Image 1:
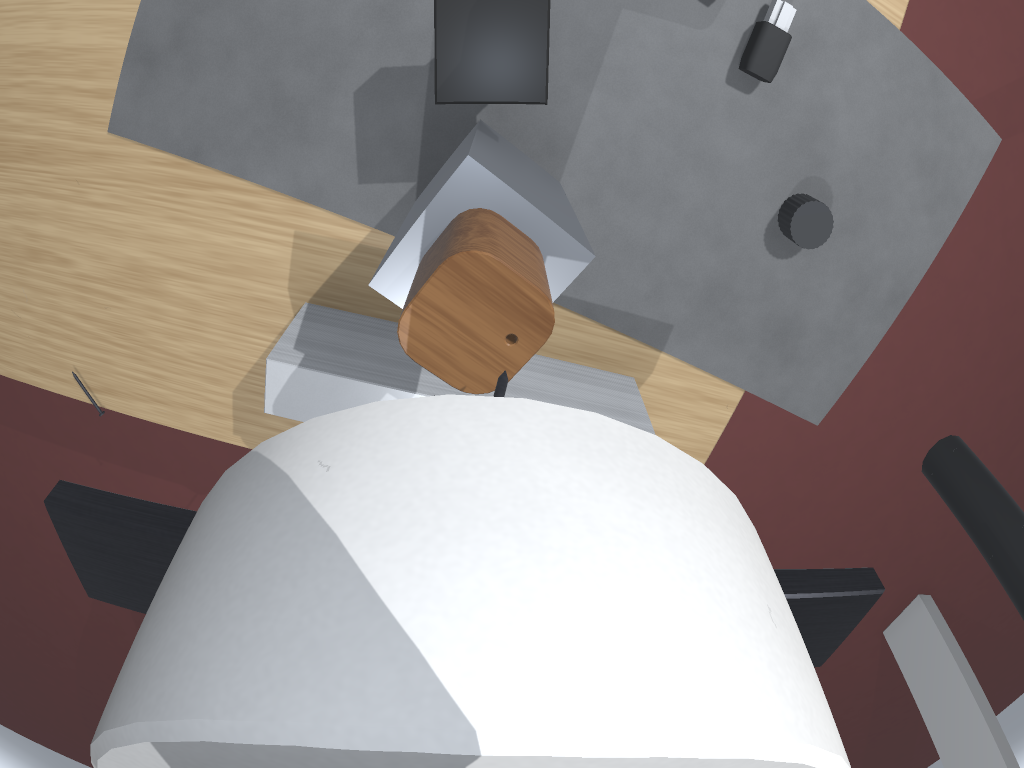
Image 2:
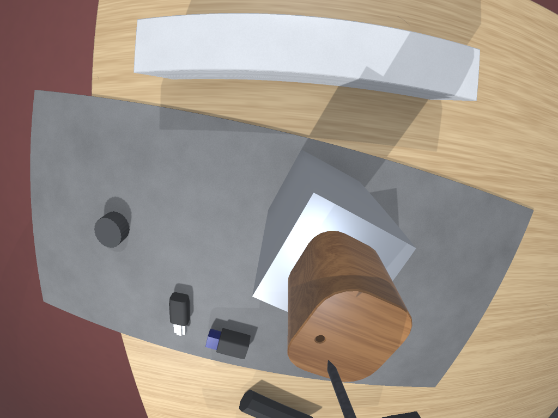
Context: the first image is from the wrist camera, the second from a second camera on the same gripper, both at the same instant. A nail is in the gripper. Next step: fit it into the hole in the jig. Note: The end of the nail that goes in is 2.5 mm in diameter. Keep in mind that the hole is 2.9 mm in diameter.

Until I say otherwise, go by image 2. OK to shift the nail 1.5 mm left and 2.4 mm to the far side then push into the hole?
No. Tilt the nail's tail end 9° left and 4° to the far side, pivoting on its leading end. Then make that move, and slide it straight in.
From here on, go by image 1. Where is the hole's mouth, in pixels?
(511, 339)
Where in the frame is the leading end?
(505, 371)
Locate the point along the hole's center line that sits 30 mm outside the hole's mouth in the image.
(514, 404)
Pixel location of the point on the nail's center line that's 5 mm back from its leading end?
(502, 383)
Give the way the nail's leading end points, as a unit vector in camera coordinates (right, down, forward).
[0.13, -0.58, 0.81]
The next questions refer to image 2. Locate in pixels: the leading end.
(328, 360)
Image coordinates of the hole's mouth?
(320, 339)
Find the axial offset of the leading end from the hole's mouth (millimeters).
11.8 mm
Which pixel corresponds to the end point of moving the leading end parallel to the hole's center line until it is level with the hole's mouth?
(324, 333)
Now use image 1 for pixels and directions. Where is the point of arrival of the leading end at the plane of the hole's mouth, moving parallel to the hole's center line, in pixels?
(504, 348)
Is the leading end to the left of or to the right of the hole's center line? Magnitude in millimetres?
Left, 1.7 mm
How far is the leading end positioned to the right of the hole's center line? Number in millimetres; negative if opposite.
-1.7
